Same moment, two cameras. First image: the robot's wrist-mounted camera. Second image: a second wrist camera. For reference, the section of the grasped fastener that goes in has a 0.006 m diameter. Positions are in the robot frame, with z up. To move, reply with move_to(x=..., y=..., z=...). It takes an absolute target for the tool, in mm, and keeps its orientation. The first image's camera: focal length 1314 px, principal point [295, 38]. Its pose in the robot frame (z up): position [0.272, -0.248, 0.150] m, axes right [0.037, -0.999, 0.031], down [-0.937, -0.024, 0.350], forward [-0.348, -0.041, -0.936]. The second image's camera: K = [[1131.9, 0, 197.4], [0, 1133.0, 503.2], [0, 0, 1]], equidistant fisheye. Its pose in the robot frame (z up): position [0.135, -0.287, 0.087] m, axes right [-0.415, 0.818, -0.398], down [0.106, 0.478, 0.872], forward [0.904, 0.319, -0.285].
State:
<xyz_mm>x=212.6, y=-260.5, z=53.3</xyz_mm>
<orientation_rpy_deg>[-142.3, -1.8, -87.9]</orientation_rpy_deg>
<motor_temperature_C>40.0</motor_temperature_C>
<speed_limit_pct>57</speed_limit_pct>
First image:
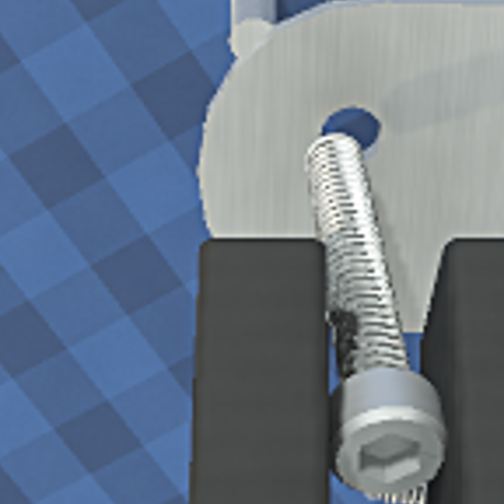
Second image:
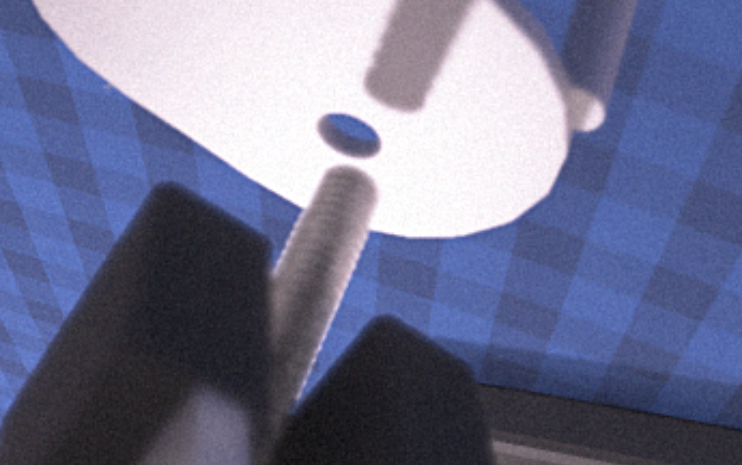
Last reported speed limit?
57%
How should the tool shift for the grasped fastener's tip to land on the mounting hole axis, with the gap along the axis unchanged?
move_to(x=212.9, y=-262.6, z=53.3)
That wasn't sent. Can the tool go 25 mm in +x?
move_to(x=237.6, y=-260.5, z=53.3)
